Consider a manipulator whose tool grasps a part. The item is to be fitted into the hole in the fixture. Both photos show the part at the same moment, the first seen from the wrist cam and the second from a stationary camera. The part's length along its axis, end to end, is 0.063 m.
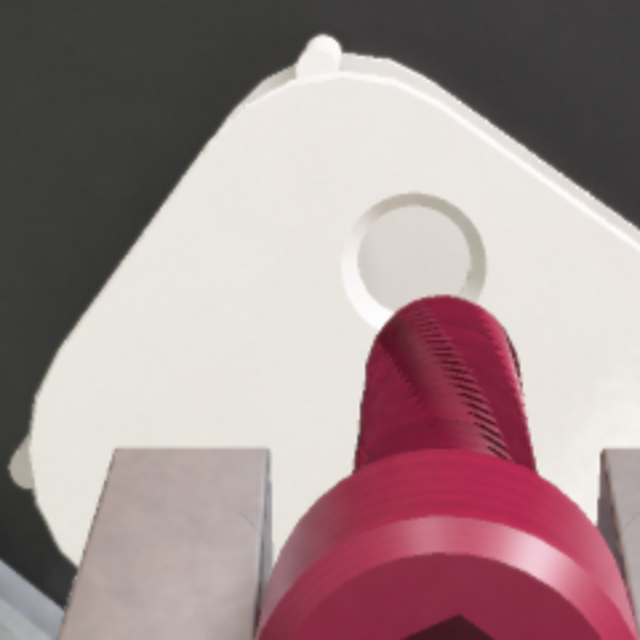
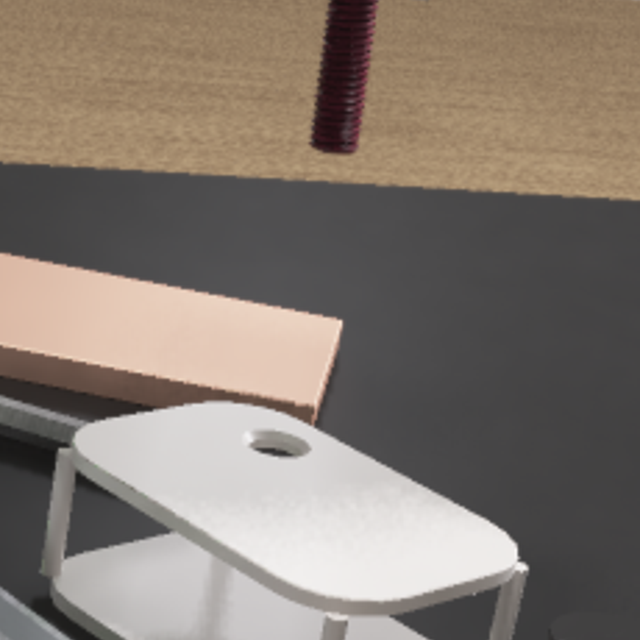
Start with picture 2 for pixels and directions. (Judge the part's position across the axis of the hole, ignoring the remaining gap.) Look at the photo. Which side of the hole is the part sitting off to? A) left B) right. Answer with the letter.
B
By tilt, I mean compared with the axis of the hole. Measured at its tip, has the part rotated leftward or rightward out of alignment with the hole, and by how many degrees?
Rightward, 2°
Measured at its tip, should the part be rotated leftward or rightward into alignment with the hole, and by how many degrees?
Leftward, 2°
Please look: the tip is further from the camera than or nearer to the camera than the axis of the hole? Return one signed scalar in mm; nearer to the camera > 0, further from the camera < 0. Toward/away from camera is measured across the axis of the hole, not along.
-4.6
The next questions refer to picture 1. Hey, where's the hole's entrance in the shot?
[414, 265]
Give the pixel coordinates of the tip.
[442, 367]
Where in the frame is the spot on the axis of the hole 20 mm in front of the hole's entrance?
[419, 297]
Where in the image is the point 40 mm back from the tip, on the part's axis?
[445, 549]
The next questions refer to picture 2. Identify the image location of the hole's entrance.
[276, 443]
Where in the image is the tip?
[333, 147]
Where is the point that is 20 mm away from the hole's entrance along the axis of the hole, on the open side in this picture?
[290, 367]
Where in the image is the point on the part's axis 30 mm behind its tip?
[350, 21]
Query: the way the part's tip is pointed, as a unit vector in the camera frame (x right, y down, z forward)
[-0.10, 0.91, 0.40]
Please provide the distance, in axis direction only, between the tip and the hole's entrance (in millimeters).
73.7 mm
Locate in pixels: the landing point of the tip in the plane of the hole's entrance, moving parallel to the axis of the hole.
[280, 437]
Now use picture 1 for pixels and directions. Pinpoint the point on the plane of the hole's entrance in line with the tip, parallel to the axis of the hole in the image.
[415, 225]
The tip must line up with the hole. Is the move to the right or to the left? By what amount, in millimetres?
Left, 0.2 mm
